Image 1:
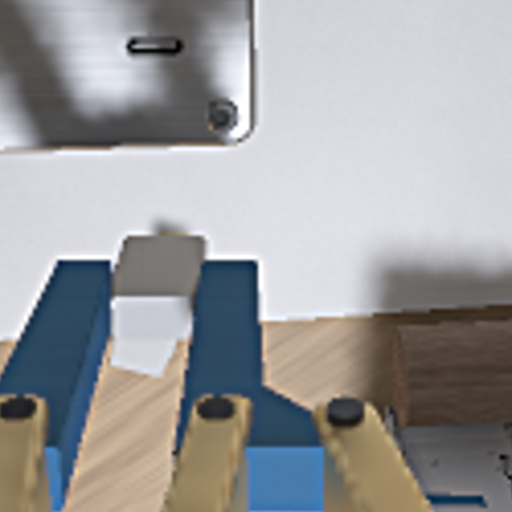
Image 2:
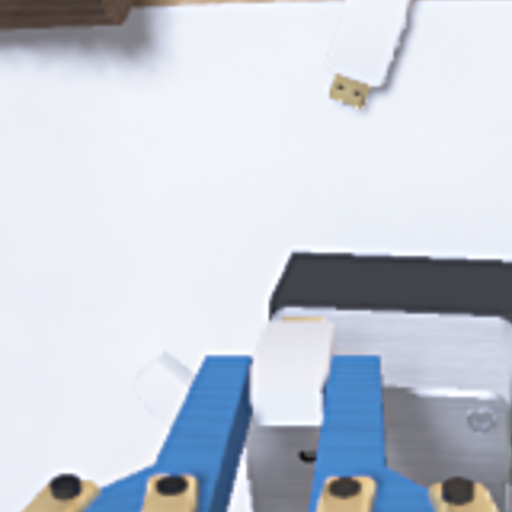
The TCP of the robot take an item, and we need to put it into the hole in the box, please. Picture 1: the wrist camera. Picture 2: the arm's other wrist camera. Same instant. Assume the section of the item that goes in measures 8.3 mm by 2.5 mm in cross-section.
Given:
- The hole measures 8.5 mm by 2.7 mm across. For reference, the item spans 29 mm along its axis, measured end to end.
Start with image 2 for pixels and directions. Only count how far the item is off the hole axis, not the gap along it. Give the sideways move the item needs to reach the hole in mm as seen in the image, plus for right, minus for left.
+11.5 mm

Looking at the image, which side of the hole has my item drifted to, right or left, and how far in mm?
Left, 11.5 mm

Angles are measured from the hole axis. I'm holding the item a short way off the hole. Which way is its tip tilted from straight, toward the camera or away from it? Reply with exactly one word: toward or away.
away

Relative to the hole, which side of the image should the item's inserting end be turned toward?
Right

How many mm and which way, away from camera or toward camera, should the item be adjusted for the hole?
29.9 mm away from the camera.
